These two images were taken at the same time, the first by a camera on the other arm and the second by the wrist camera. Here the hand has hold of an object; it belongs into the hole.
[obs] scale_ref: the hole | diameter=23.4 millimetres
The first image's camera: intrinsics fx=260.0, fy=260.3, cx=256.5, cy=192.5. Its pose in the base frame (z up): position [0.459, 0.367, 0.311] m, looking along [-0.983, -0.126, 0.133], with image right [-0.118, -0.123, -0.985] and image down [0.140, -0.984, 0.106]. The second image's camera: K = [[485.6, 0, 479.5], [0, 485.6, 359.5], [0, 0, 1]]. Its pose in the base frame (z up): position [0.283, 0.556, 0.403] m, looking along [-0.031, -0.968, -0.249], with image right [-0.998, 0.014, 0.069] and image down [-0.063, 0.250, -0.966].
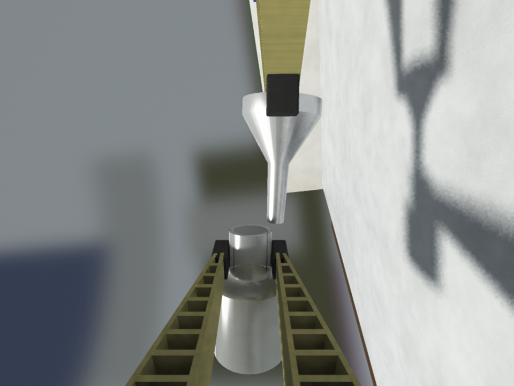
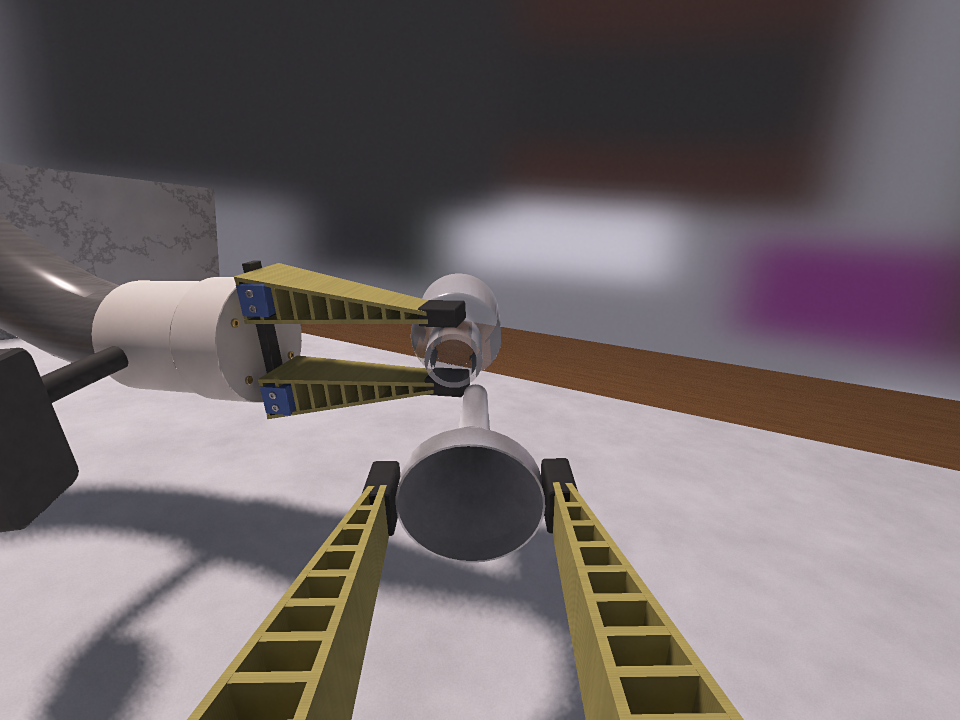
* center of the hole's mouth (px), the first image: (250, 229)
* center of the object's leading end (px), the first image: (275, 221)
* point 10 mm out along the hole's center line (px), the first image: (250, 215)
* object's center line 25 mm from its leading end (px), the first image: (277, 187)
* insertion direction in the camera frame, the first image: [-0.01, 0.99, 0.14]
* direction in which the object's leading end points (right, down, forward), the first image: [-0.04, 0.99, 0.16]
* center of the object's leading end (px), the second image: (475, 394)
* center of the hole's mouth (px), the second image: (453, 361)
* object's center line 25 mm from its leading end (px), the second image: (474, 420)
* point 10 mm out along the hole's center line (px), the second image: (452, 369)
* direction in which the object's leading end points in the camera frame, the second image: [0.01, -0.41, 0.91]
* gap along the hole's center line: 3.4 mm
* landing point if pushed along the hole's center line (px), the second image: (475, 391)
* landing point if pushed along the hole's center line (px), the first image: (275, 226)
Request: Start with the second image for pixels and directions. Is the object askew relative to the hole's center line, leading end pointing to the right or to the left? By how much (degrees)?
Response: 1° right
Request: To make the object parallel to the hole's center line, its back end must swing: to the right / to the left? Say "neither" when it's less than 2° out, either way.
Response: neither
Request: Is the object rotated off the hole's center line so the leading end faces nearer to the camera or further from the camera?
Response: nearer
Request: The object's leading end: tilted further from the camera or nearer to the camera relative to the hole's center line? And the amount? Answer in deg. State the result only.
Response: 2° nearer
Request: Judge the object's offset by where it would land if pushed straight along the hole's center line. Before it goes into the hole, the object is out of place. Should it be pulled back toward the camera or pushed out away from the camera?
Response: Pulled back
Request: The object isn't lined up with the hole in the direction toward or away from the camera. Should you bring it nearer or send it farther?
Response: Nearer
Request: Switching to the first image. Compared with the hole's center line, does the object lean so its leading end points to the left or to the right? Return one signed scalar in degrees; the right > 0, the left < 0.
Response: -2
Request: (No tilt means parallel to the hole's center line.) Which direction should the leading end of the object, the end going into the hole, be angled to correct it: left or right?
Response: right
